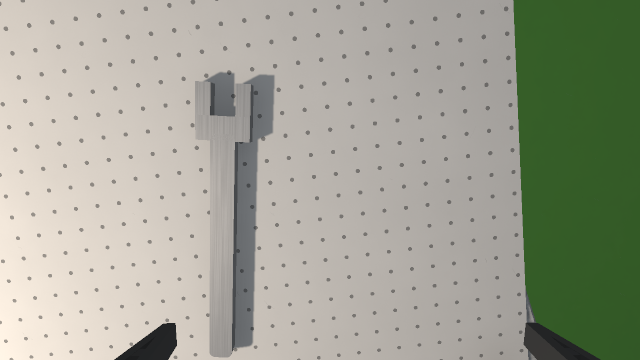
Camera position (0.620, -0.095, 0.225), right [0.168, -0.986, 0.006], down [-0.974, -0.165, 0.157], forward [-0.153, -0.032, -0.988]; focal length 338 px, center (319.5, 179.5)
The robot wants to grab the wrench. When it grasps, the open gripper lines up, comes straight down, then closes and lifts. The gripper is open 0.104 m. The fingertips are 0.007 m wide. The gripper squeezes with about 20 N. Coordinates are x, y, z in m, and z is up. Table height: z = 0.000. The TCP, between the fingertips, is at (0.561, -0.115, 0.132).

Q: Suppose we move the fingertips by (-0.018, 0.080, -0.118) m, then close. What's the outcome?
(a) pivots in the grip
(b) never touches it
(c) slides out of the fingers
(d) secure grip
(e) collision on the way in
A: b
